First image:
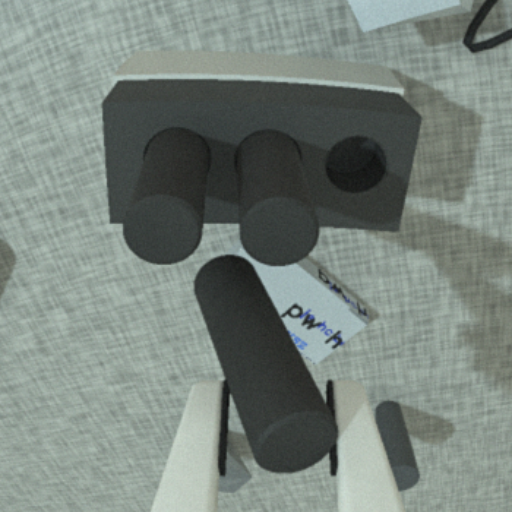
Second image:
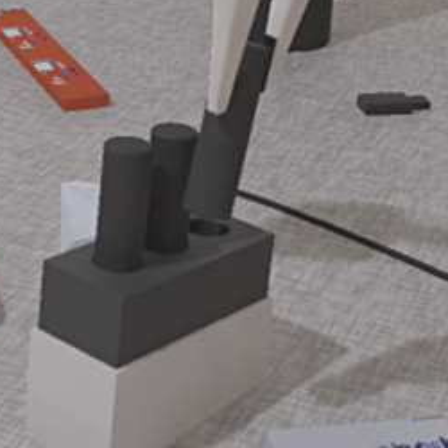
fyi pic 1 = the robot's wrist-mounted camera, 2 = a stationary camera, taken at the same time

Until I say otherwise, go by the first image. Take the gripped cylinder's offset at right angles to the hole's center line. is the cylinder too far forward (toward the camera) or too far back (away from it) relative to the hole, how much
too far back, 15.2 mm
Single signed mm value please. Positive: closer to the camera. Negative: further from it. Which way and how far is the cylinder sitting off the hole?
-15.2
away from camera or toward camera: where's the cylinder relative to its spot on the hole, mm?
away from camera, 15.2 mm
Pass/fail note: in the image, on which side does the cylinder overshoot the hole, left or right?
Left
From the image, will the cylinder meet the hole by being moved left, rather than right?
No
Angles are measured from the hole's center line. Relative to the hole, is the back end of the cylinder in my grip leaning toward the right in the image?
Yes
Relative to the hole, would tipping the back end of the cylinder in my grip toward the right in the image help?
No
